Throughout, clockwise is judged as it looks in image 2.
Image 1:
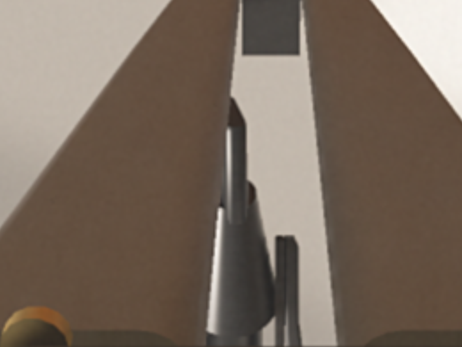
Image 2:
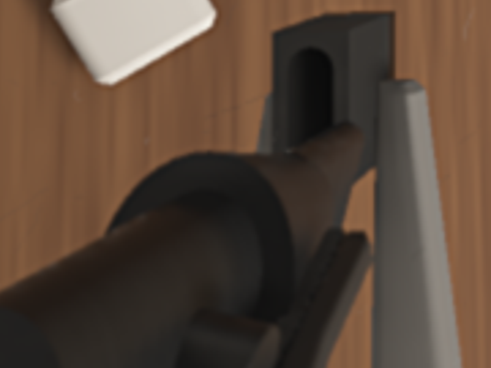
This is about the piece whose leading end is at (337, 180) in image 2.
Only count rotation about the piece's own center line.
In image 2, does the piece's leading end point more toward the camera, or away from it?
Away
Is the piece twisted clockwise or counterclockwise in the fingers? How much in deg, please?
14.3 deg clockwise
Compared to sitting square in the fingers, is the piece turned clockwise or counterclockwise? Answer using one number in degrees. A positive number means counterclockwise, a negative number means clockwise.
-14.3
